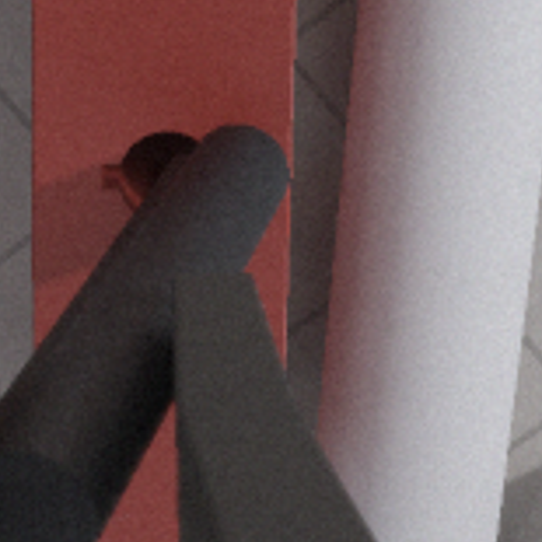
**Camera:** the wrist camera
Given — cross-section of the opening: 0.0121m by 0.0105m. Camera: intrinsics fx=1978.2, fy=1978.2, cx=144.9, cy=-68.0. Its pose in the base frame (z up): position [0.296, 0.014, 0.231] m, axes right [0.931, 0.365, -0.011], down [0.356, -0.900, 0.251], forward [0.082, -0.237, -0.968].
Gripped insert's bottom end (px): (240, 171)
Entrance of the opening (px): (167, 178)
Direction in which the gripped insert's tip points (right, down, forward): [0.26, -0.24, 0.93]
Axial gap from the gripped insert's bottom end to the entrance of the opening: 4.9 mm
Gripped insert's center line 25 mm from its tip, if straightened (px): (250, 273)
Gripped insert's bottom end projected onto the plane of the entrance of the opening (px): (238, 153)

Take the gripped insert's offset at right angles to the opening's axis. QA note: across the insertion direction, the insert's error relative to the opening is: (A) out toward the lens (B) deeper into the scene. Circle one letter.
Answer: A

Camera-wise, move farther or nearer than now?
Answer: Farther

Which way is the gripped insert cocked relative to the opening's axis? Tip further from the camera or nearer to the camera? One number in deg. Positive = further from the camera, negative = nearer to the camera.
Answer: 1

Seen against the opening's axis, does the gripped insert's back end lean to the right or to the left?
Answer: Left

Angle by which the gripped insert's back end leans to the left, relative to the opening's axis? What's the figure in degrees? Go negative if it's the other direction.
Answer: 15

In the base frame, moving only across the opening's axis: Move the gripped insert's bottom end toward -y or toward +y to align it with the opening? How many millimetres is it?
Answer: -y, 5.3 mm

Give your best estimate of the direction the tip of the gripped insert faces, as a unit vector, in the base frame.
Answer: [0.24, 0.09, -0.97]

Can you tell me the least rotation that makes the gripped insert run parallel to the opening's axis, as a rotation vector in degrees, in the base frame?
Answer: [-5, 14, 0]

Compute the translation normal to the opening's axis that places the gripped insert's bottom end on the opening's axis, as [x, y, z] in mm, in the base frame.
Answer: [-5.9, -5.3, 0.0]
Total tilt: 15°
